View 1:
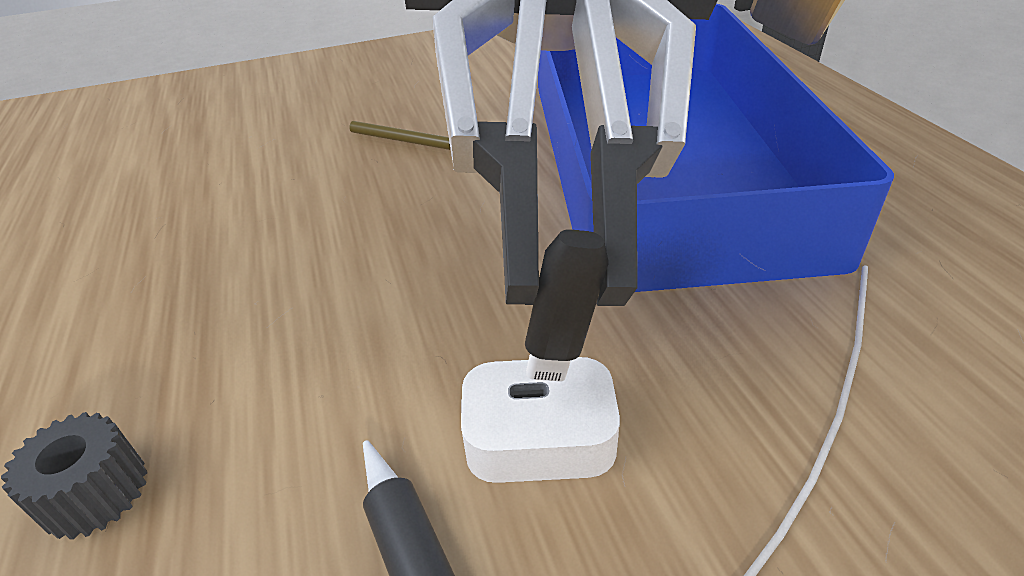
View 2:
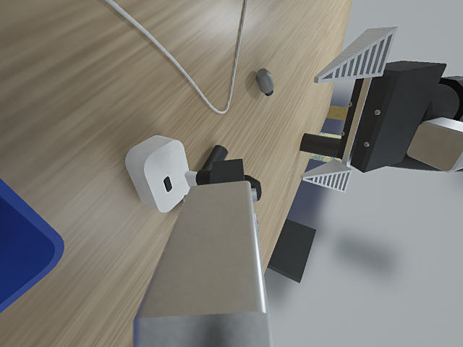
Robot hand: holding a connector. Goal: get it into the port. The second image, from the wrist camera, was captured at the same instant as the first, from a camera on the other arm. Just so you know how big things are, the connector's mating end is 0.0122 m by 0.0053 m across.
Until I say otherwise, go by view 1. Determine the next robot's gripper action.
Swing the connector's tail end 11 deg left, pivoting on its tip. Shift the connector 5.7 mm left and 6.4 mm to the far side. Then push it straight in.
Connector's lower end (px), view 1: (545, 374)
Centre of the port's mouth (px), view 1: (528, 390)
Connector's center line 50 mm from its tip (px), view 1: (580, 244)
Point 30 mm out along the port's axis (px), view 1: (525, 325)
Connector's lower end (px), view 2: (189, 179)
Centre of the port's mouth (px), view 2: (167, 184)
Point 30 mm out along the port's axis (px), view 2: (202, 197)
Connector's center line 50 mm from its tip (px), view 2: (255, 190)
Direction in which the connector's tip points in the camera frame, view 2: [-0.84, -0.12, 0.53]
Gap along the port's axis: 15.1 mm
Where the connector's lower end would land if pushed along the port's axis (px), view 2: (172, 173)
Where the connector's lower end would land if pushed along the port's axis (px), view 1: (546, 405)
